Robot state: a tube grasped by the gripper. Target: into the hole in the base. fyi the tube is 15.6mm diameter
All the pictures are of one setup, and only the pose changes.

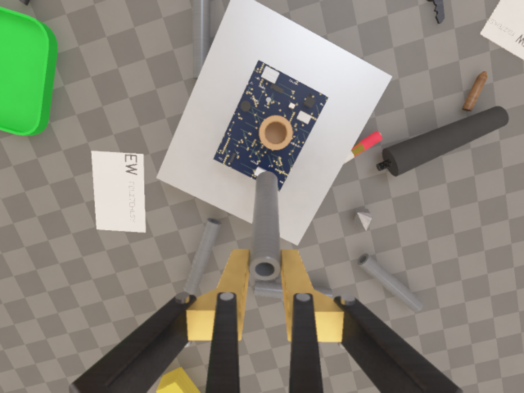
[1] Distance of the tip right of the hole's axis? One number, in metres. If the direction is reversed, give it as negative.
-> -0.0066
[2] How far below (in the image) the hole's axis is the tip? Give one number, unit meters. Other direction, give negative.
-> +0.0341
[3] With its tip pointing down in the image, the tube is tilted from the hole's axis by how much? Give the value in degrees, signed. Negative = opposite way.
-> -20
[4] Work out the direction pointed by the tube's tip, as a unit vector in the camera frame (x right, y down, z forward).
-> [0.02, -0.53, 0.85]

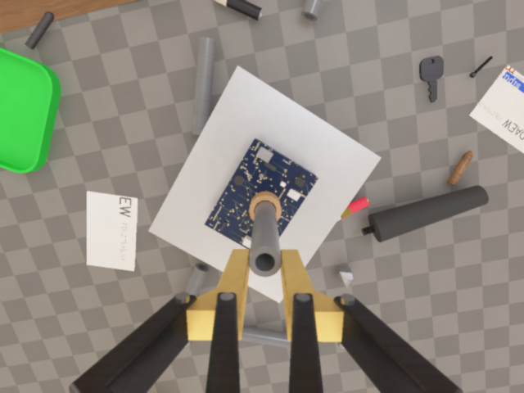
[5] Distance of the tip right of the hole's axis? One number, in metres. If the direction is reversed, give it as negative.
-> 0.0000
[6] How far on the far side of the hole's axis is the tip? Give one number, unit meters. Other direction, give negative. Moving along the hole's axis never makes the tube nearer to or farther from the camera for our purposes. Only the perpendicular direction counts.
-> 0.0000
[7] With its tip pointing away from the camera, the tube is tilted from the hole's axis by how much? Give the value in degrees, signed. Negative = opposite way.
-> 0
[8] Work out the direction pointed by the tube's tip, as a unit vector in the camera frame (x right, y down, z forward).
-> [0.01, -0.23, 0.97]

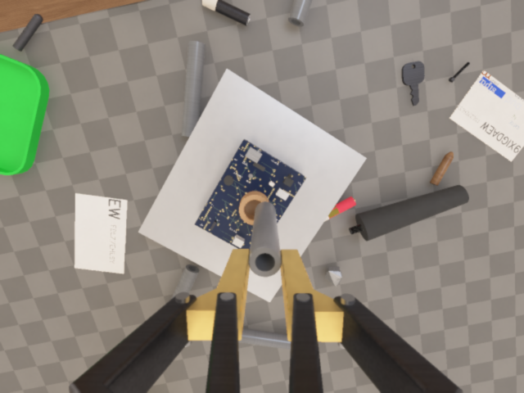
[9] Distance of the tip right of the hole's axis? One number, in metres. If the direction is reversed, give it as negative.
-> +0.0082
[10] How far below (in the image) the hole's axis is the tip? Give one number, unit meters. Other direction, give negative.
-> -0.0004
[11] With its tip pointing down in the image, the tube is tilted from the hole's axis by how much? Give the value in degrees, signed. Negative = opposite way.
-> -1
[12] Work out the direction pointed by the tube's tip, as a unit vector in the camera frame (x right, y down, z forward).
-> [0.01, -0.23, 0.97]

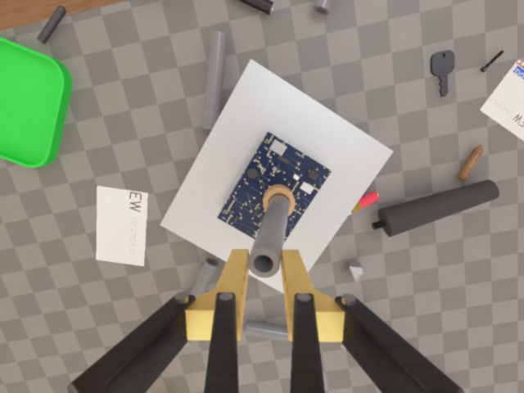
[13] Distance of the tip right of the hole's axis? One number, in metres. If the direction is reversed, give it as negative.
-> +0.0001
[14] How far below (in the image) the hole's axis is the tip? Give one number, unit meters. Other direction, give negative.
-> -0.0001
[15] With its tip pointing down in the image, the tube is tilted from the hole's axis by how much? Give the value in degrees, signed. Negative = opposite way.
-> -4
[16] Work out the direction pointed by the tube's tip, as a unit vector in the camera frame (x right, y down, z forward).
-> [0.15, -0.29, 0.95]

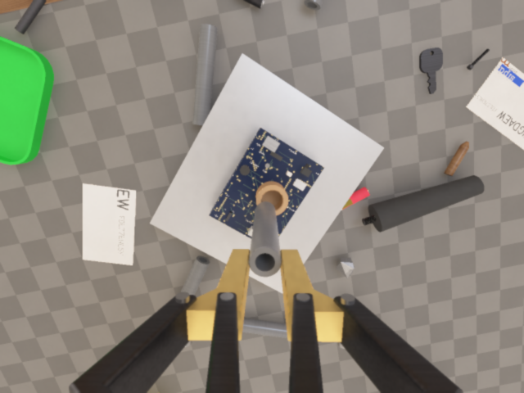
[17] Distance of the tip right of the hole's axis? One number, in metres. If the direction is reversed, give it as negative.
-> -0.0069
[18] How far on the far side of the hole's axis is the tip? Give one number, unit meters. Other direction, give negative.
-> +0.0067
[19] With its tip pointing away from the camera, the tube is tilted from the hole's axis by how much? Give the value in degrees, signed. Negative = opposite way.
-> +1
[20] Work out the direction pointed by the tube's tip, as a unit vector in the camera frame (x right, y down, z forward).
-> [0.01, -0.23, 0.97]
